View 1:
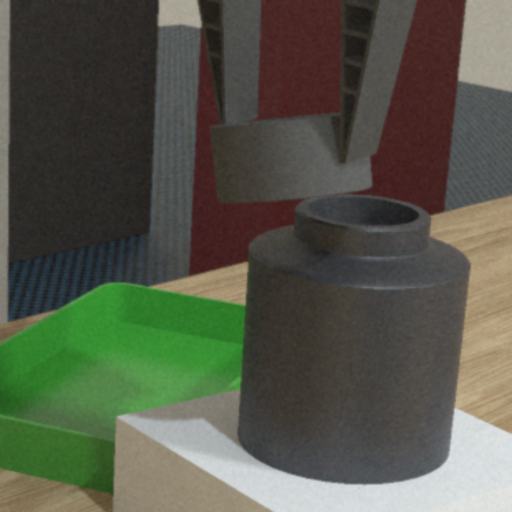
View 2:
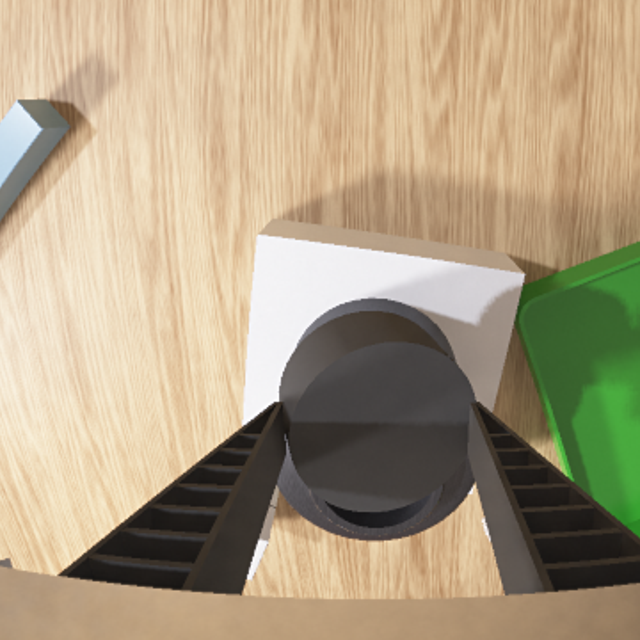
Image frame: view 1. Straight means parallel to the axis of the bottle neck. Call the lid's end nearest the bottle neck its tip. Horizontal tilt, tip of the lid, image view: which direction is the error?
Right

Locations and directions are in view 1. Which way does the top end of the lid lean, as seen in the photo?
Left

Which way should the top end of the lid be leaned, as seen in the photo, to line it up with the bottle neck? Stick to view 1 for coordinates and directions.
Right

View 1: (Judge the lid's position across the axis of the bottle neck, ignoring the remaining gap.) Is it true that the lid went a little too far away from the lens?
No

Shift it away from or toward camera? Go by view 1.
Away

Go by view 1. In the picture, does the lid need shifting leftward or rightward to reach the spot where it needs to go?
It needs shifting rightward.

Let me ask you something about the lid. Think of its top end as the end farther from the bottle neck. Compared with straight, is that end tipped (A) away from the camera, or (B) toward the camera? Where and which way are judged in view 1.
A

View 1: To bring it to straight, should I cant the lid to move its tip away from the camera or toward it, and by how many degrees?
Tip away from the camera, 10°

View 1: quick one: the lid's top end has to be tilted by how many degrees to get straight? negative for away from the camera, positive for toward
+10°
